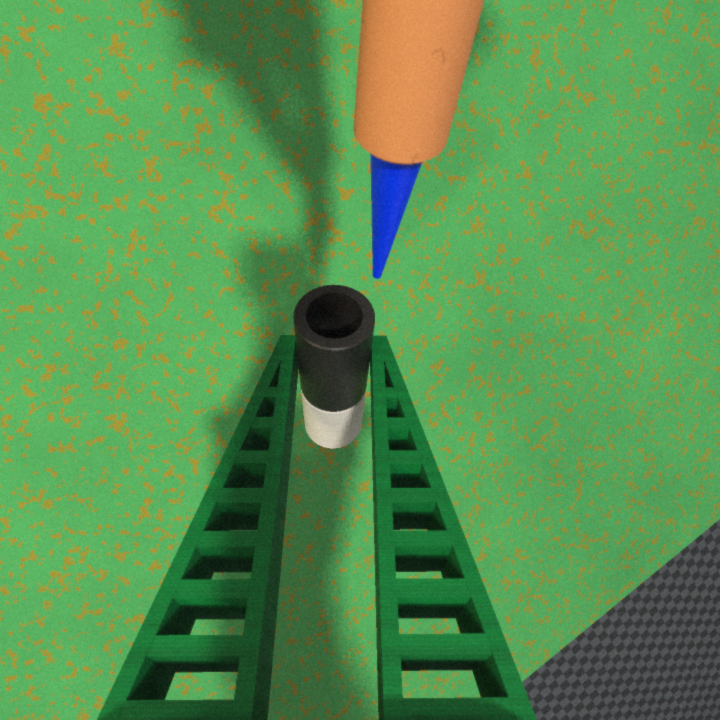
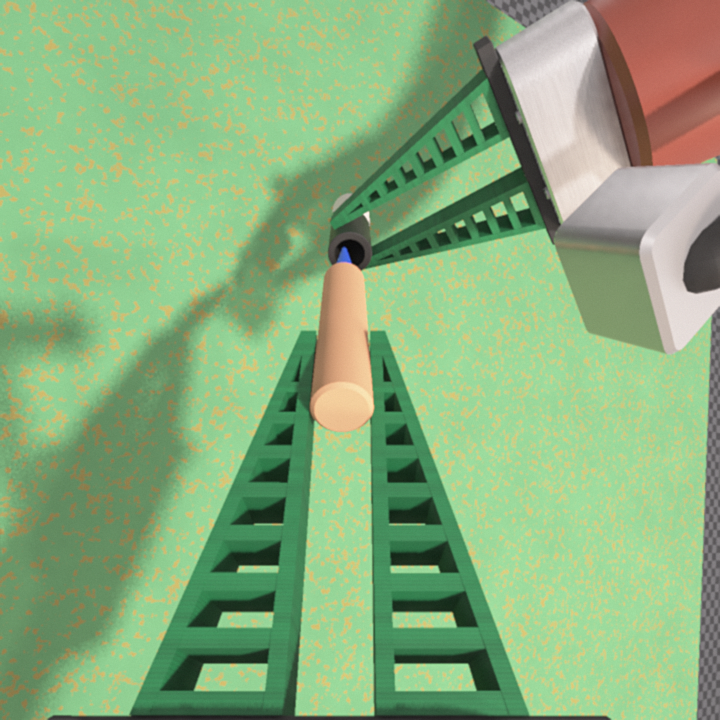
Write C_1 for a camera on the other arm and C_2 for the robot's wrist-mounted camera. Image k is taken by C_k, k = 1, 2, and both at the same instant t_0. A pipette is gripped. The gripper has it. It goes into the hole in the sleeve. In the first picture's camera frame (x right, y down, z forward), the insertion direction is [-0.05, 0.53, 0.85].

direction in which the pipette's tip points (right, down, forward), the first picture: [-0.08, 0.50, 0.86]
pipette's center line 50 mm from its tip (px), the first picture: (418, 21)
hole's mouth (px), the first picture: (334, 315)
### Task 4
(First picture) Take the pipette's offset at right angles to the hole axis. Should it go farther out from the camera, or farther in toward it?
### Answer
Farther out from the camera, 3 mm.
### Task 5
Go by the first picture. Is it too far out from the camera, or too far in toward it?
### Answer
Too far in toward the camera, 3 mm.
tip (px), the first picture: (376, 275)
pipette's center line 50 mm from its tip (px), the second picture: (343, 300)
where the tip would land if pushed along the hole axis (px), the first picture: (370, 326)
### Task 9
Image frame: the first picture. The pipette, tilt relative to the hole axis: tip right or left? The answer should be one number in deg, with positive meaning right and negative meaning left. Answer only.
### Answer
-1.6
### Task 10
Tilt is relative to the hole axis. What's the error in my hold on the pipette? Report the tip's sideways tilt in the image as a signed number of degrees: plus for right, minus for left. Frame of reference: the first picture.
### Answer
-1.6°
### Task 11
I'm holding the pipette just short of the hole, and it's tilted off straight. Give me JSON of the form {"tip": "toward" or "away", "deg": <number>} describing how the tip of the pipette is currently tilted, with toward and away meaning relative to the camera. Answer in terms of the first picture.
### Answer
{"tip": "away", "deg": 1.7}
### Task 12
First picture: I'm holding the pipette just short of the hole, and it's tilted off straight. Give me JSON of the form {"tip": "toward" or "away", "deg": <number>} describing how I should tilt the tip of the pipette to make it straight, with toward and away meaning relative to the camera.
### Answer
{"tip": "toward", "deg": 1.7}
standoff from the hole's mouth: 19 mm
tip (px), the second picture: (344, 249)
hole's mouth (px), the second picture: (349, 253)
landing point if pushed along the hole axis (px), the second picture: (344, 234)
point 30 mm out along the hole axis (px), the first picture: (335, 224)
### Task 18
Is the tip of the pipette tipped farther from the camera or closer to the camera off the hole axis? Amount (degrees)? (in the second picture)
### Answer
farther, 2.2°
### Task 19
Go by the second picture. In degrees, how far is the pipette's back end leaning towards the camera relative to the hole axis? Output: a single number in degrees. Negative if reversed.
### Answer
2.2
